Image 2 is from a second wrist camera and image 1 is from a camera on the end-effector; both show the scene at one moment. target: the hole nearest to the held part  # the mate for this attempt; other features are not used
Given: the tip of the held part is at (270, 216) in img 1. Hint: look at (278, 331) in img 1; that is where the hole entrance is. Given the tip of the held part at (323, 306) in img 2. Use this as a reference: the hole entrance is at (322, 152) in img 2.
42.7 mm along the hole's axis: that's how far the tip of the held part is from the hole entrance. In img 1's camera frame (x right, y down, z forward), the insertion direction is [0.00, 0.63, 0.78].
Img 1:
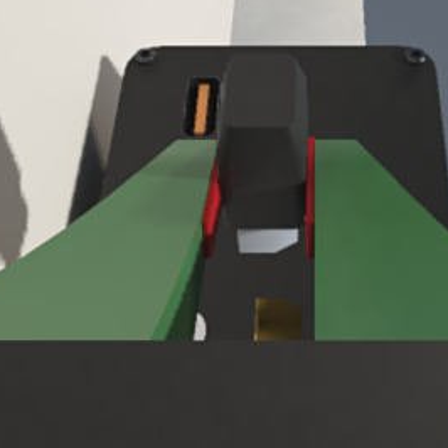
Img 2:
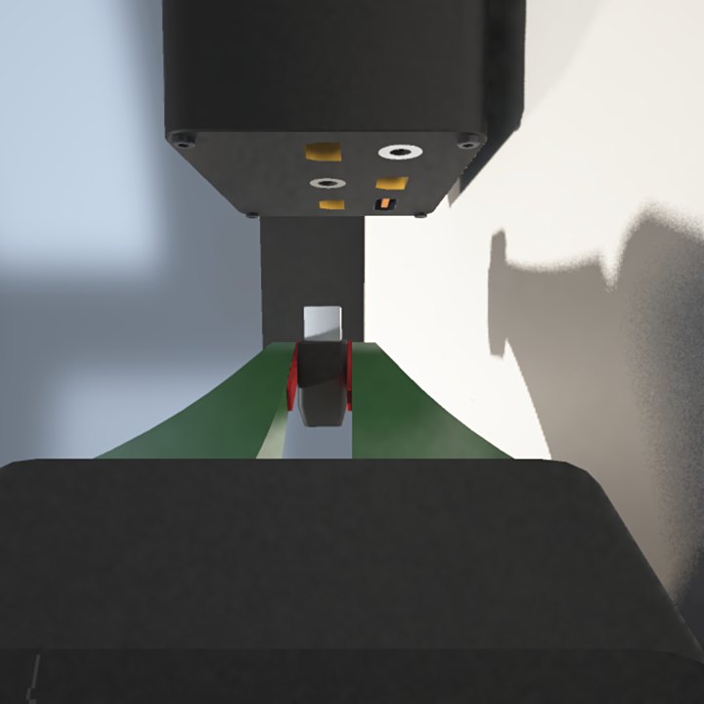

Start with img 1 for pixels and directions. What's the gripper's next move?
It's lined up and straight, so push it straight in.
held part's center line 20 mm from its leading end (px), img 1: (264, 143)
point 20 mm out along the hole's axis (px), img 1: (275, 282)
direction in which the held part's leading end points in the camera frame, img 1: [0.00, 0.63, 0.78]
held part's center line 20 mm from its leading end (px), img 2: (323, 377)
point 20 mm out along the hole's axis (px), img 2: (322, 225)
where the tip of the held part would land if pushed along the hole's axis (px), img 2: (322, 152)
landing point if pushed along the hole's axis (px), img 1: (277, 331)
